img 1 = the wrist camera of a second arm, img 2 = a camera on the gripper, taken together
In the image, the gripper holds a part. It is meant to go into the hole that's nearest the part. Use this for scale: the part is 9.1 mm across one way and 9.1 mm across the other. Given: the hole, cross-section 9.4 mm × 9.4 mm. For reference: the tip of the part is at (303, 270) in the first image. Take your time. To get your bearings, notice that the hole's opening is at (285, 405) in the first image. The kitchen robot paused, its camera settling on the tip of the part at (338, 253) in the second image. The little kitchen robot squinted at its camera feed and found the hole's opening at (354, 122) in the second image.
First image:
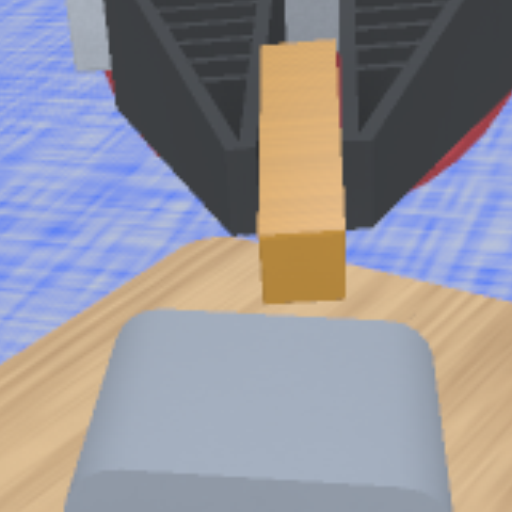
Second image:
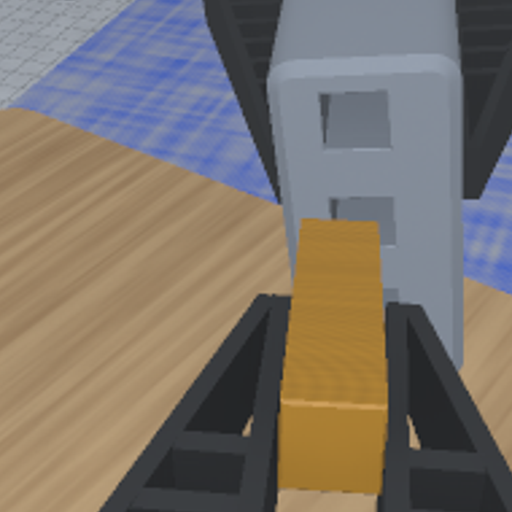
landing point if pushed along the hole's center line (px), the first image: (295, 403)
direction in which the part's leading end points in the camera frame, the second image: [0.07, -0.37, 0.93]
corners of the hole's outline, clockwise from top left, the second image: (319, 94), (386, 91), (389, 148), (324, 150)
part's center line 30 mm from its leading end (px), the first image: (300, 115)
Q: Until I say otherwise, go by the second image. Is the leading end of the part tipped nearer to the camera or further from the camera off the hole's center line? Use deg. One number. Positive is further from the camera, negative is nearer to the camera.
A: +15
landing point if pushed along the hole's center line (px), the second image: (348, 120)
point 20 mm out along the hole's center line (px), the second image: (349, 207)
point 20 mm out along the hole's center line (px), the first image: (291, 309)
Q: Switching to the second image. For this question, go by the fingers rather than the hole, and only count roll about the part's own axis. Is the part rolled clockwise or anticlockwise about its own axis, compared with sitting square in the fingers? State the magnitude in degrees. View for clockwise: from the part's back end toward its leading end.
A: 0 degrees
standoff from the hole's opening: 29.4 mm
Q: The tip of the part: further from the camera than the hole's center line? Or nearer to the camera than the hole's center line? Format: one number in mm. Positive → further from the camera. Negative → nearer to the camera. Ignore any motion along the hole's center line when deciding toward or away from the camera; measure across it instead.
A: -0.1
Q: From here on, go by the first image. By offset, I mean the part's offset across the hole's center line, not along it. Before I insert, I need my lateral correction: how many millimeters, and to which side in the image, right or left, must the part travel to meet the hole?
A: 0.9 mm, left
